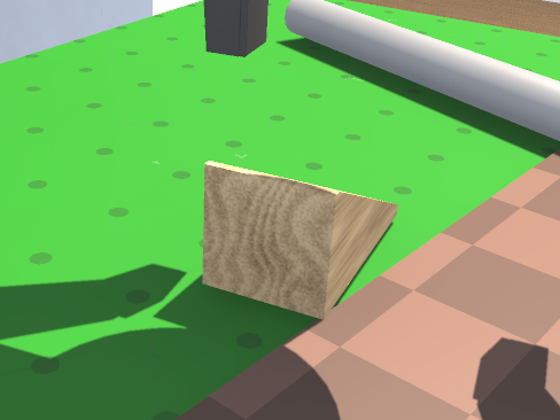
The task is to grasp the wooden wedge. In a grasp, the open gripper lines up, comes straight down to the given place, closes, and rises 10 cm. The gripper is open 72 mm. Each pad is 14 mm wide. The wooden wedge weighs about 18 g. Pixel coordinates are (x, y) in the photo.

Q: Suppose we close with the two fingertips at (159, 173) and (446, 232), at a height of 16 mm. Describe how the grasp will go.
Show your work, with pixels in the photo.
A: Way in: clear.
The fingers overlap it by 9 mm from their tips.
Width at the pads: 30 mm
Once gripped, the pads press on it head-on.
Weight: about 18 g
Center of mass: (299, 222), 1 mm horizontally from the middle of where it's gripped
The pads can hold that.
Answer: It's held firmly, and lifts cleanly.
